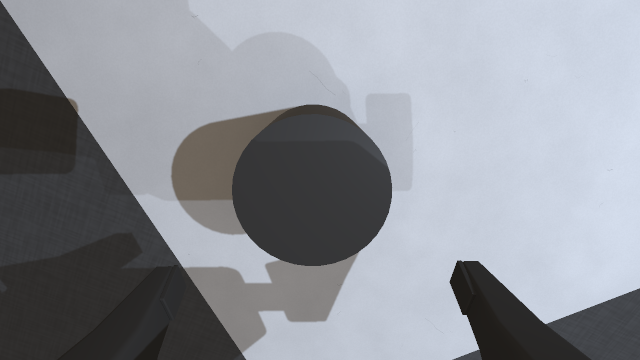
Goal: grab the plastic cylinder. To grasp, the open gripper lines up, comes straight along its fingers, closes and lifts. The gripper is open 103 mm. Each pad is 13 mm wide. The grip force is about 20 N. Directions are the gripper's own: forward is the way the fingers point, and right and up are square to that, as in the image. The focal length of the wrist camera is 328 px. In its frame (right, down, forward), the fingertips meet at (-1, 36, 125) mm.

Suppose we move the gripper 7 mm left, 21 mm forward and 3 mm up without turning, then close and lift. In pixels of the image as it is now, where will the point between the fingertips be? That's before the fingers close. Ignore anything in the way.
(301, 228)

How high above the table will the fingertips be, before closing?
35 mm

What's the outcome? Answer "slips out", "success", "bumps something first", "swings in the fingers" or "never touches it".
slips out

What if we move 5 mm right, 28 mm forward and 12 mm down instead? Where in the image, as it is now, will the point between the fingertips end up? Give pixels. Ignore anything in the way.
(328, 239)

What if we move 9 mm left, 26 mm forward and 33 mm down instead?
(300, 271)

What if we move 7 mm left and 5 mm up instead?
(298, 266)

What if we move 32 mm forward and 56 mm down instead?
(318, 290)
